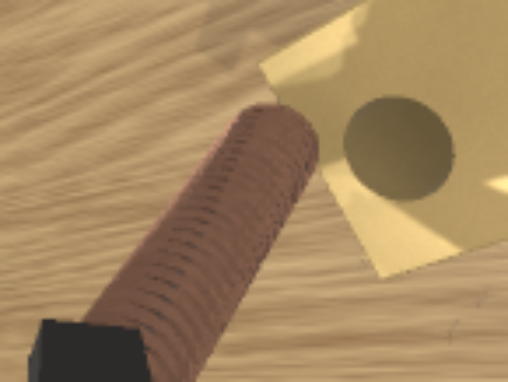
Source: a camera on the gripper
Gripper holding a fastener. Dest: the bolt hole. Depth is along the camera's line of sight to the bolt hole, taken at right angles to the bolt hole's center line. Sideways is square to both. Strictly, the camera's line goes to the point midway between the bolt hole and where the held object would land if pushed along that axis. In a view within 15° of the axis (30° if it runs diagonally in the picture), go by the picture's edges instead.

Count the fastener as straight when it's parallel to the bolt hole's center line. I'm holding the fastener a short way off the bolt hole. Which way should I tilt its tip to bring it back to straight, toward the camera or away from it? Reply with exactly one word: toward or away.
toward
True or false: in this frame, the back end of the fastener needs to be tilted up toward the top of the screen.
True
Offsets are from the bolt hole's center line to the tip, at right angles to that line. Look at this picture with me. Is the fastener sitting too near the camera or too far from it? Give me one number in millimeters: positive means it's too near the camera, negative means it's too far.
-14.0 mm
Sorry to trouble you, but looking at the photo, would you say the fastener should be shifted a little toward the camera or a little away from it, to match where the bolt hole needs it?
toward
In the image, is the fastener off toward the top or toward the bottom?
Top
